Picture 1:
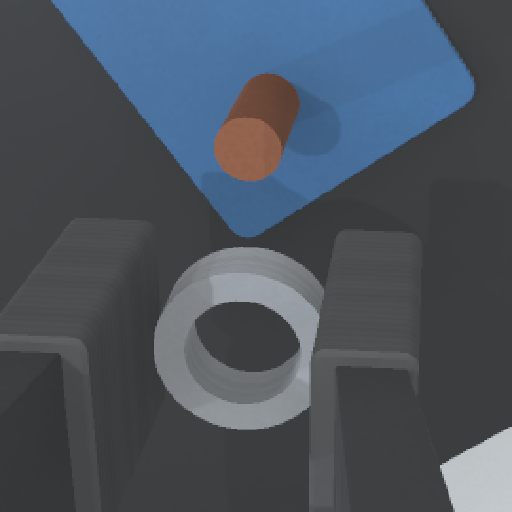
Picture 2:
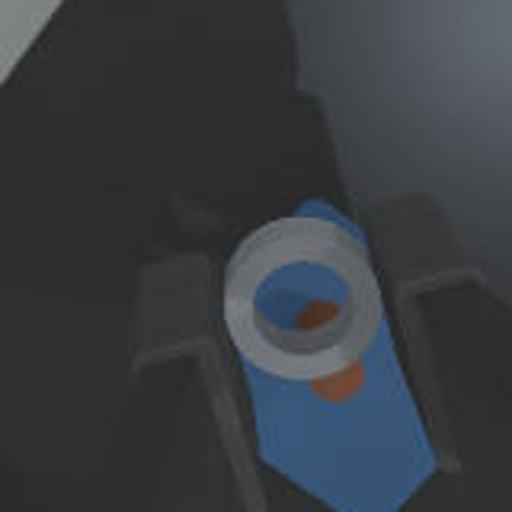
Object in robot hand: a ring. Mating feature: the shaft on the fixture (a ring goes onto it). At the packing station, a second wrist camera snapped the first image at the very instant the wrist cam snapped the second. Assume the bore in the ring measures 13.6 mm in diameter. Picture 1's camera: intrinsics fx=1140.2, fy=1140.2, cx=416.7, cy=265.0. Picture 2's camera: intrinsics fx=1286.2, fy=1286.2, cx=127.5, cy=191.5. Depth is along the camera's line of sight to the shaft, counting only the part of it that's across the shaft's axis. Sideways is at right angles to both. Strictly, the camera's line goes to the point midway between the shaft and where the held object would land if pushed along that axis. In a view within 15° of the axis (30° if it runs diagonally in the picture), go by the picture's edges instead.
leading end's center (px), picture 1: (250, 323)
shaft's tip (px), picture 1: (247, 149)
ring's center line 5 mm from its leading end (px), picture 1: (245, 342)
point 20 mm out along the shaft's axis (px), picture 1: (220, 209)
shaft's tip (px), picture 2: (336, 376)
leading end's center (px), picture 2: (299, 286)
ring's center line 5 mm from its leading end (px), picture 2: (301, 300)
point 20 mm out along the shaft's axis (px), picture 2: (353, 439)
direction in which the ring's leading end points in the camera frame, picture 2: [0.06, -0.31, 0.95]
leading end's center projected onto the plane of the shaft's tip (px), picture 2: (293, 262)
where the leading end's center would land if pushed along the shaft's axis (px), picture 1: (261, 289)
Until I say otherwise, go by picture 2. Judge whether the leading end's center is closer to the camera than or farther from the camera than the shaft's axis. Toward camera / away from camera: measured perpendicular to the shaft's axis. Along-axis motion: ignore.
closer
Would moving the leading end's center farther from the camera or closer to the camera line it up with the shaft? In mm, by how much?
farther, 19 mm
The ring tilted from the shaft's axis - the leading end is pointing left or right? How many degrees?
right, 1.5°
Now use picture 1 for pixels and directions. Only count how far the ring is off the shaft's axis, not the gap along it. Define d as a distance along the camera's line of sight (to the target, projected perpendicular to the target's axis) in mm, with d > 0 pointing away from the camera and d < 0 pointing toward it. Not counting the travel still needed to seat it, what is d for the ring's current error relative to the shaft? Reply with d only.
18
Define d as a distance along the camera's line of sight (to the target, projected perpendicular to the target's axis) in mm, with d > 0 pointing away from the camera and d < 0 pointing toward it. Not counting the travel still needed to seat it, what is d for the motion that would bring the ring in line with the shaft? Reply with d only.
-18
